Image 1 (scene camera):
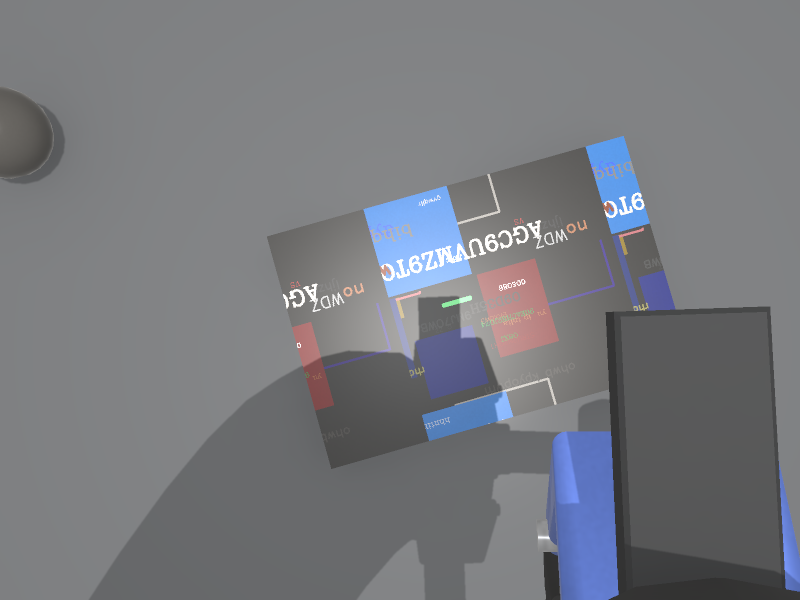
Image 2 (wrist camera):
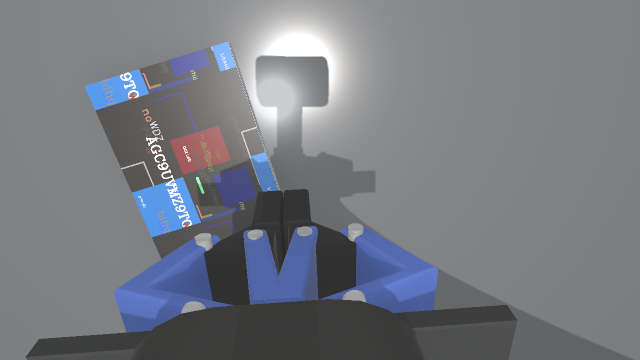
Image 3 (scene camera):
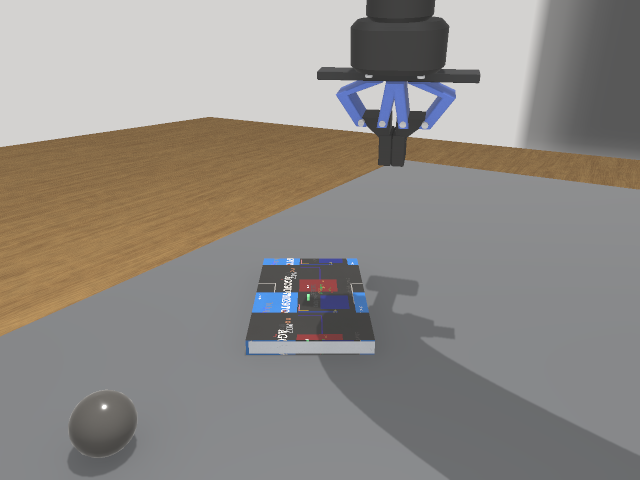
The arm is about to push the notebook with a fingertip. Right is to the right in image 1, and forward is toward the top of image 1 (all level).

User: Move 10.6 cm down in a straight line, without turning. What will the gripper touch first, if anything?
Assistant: Nothing
